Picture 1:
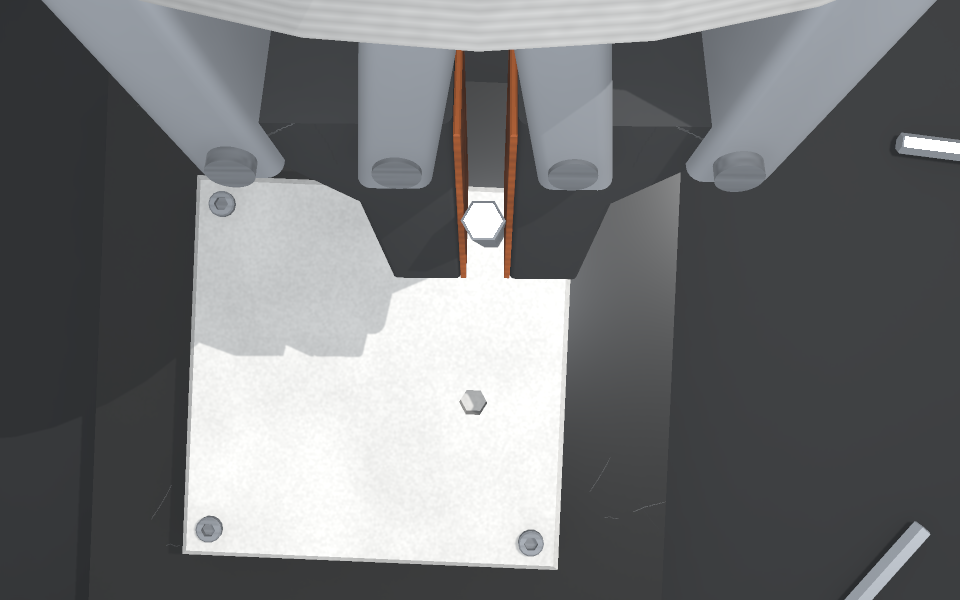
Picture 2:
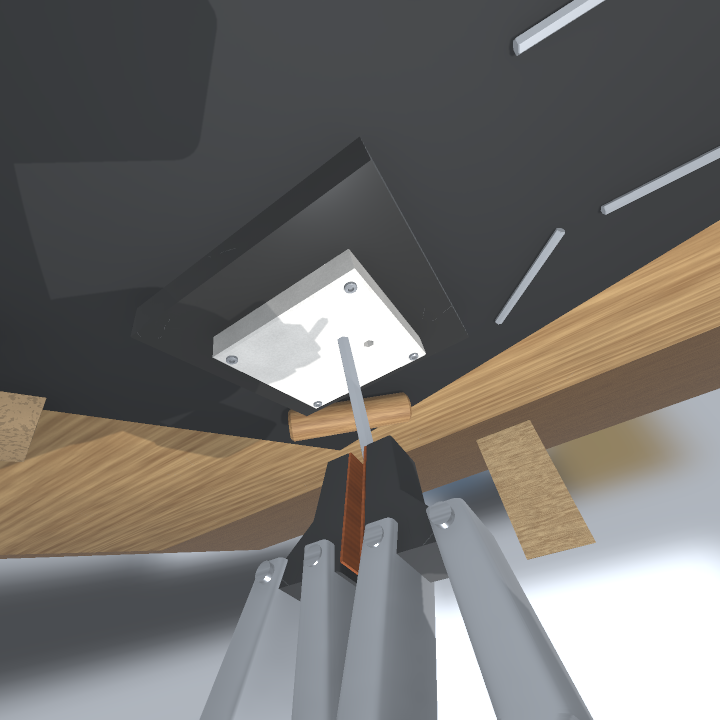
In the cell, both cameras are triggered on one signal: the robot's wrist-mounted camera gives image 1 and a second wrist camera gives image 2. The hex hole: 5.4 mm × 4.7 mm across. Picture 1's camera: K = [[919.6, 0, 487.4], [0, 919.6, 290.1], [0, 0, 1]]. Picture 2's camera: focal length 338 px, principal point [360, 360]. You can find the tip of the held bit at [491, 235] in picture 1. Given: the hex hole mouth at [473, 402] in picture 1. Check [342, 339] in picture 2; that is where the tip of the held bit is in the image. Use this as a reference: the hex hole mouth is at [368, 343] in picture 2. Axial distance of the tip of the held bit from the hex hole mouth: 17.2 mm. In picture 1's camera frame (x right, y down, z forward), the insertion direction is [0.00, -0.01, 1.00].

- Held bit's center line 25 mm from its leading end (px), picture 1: [489, 231]
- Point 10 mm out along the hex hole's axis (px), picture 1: [472, 409]
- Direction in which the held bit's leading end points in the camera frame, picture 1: [0.02, -0.04, 1.00]
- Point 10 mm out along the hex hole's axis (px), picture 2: [373, 360]
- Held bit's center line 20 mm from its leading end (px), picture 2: [353, 386]
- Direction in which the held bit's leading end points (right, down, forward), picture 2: [-0.21, -0.82, 0.54]
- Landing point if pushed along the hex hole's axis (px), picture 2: [335, 306]
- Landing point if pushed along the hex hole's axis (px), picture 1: [491, 240]
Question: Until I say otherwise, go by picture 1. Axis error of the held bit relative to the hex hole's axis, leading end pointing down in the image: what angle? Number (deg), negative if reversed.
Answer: -1.4
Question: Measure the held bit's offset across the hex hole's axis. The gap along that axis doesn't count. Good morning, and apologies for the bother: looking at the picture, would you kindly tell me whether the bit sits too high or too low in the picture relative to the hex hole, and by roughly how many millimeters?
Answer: Too high, by 31.2 mm
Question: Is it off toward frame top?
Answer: Yes
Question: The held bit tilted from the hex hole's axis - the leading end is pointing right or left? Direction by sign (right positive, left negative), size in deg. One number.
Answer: 0.9
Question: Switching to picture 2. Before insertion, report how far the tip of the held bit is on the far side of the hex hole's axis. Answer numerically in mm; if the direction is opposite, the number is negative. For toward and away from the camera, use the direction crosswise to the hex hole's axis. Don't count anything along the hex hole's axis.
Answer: -29.8
